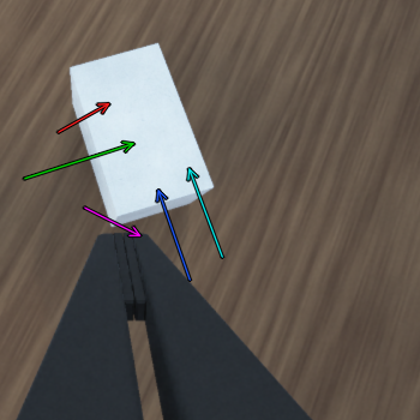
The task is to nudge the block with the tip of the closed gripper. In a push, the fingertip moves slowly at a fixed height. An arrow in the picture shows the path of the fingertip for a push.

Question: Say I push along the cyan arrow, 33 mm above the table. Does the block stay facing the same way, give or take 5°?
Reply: No.

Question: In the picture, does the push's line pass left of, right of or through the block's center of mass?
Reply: Right of it

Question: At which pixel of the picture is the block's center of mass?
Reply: (133, 139)

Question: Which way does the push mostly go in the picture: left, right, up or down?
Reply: up

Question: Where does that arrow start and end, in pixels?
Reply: From (222, 257) to (189, 169)
